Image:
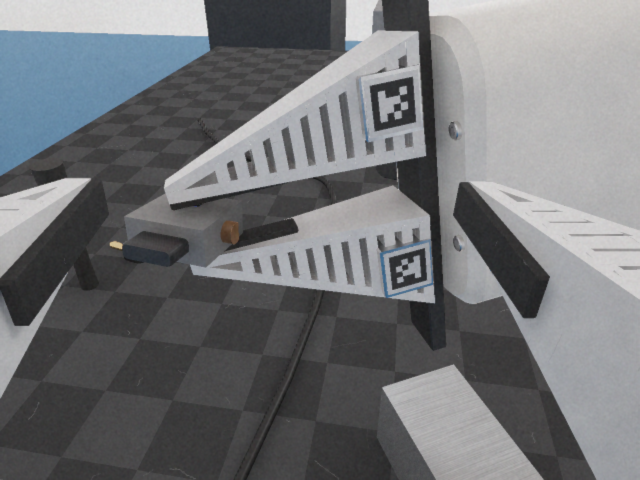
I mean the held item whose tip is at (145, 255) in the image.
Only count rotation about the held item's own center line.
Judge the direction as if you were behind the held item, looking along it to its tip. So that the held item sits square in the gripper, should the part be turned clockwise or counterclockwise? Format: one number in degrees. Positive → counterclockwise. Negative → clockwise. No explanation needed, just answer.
-11
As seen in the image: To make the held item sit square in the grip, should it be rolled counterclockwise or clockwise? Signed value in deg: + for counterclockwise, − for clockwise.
11
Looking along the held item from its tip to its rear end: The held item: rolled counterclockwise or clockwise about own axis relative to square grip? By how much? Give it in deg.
Clockwise, 11°
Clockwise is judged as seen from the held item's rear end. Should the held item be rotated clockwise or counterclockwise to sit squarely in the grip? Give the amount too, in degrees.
Clockwise, 11°
